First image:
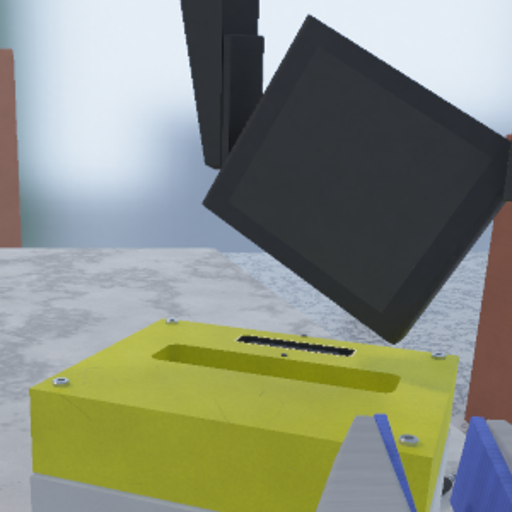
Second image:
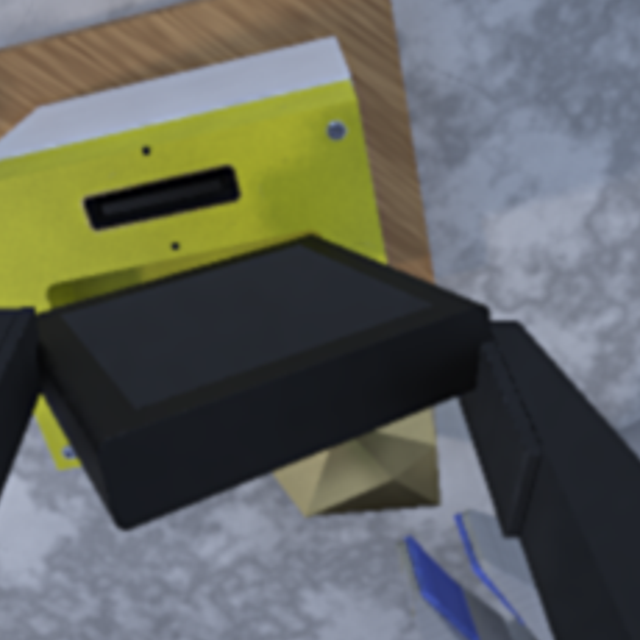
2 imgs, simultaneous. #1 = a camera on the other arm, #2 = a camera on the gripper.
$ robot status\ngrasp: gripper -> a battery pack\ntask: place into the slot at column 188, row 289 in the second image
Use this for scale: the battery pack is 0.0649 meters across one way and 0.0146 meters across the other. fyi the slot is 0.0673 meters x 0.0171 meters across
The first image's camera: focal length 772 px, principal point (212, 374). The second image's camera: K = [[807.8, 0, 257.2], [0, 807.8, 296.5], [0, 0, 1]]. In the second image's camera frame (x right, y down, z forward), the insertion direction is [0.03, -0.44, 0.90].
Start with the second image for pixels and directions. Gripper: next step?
Tilt the battery pack's back end 25° left and 15° away from the camera, pivoting on its leading end. Twist it 6° counterclockwise, as seen from its back end. Shift the battery pack 9.0 mm away from the camera. Then slide it straight in.

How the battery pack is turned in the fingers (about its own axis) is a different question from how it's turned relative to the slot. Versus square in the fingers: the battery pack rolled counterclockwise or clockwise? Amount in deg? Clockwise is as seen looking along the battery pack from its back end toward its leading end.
Counterclockwise, 10°

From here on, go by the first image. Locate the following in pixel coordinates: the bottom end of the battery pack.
(301, 269)

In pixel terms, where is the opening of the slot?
(272, 366)

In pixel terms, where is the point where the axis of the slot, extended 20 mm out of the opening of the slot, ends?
(277, 294)

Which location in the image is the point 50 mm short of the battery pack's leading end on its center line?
(412, 99)

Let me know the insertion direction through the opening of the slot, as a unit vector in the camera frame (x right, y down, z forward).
[-0.03, 0.95, 0.31]

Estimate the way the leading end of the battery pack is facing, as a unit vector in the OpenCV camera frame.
[-0.49, 0.77, 0.41]

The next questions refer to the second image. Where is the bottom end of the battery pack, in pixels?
(184, 305)

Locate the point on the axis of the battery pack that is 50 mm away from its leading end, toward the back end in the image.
(305, 399)

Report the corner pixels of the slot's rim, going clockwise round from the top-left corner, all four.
(42, 285), (321, 227), (335, 293), (65, 347)

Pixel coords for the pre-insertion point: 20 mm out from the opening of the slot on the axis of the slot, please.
(178, 329)

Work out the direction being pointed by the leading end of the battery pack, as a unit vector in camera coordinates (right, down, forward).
[-0.44, -0.27, 0.85]

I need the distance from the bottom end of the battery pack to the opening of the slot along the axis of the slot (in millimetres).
25.7 mm

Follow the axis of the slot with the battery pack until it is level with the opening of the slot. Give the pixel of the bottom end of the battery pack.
(196, 255)

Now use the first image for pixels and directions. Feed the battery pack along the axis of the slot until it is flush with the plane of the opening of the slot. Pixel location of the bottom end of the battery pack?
(295, 360)

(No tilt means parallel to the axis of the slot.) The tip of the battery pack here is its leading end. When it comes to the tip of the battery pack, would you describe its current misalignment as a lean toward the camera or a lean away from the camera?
Away
